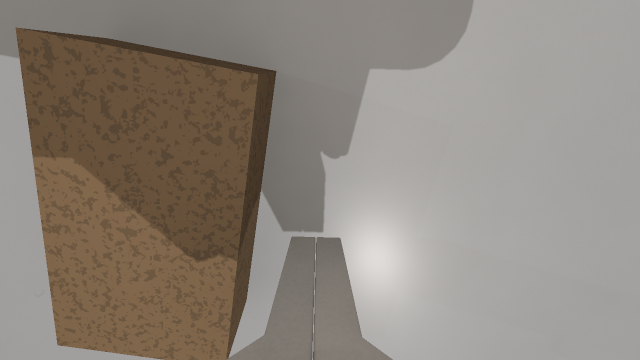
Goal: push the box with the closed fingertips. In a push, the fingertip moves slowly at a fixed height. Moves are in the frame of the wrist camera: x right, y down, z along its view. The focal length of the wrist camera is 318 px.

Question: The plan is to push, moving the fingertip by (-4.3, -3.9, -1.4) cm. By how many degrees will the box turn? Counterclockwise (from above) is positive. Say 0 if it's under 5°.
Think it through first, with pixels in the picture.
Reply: The push goes from (315, 269) to (147, 131).
In the picture, it goes mostly left.
The center of mass is at (167, 207). Projected to the push's height, it's at (160, 214).
The push's line passes above the center of mass.
Pushing left, above the center of mass, turns it counterclockwise.
Answer: 23
